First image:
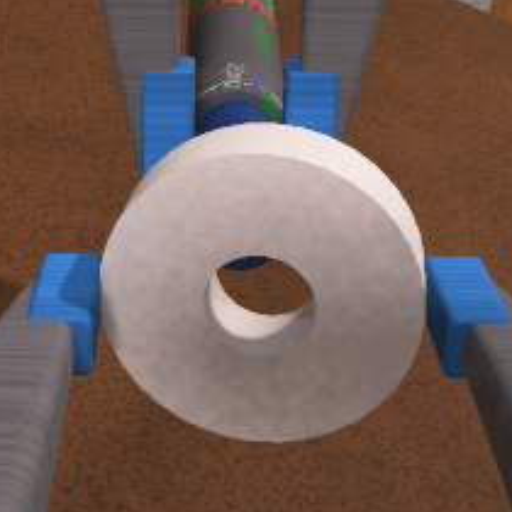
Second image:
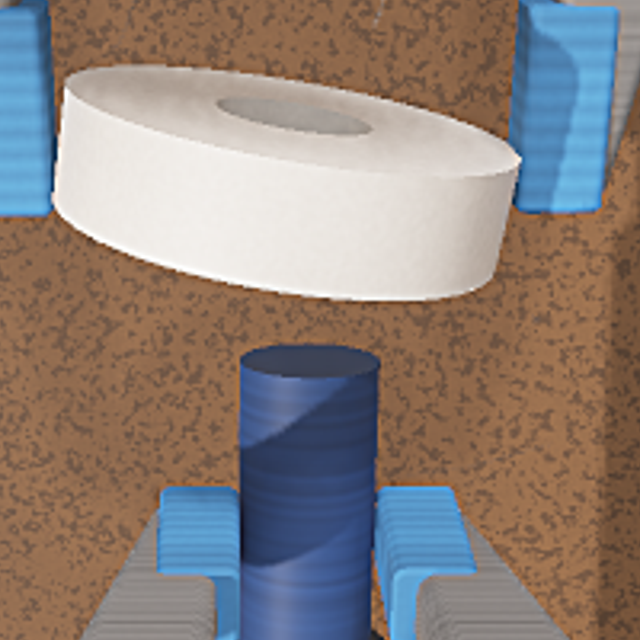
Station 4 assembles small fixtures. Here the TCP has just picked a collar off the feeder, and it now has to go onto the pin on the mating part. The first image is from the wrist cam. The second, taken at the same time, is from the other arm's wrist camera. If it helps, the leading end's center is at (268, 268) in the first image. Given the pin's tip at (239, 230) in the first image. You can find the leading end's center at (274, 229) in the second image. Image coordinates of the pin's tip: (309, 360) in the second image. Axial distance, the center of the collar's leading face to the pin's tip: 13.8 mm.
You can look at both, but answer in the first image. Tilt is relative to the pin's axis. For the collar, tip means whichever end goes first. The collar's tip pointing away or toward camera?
away
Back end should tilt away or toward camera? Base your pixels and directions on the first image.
away
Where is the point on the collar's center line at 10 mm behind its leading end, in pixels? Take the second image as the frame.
(291, 129)
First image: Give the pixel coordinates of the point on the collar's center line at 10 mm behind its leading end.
(260, 302)
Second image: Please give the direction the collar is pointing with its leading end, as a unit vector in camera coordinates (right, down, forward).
[-0.15, 0.90, 0.41]
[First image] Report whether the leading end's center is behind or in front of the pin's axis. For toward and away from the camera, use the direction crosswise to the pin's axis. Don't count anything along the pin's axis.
in front
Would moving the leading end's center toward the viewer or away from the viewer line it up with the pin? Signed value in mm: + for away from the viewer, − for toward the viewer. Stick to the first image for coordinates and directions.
+1
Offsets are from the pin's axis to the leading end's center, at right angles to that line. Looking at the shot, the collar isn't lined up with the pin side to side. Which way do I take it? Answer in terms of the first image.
Left
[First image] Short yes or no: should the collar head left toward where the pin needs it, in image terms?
Yes
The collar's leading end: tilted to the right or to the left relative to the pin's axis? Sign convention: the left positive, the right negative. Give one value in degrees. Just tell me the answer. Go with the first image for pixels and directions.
-8
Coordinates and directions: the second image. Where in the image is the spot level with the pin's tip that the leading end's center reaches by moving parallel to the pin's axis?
(272, 364)
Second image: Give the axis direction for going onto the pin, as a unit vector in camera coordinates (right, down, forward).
[0.00, 0.94, 0.35]
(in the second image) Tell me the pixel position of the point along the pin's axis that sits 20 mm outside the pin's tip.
(313, 164)
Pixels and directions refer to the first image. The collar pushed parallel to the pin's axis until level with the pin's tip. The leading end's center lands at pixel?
(265, 221)
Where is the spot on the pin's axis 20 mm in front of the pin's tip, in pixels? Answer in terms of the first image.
(242, 302)
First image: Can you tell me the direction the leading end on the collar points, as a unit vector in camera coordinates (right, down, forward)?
[0.13, -0.45, 0.88]
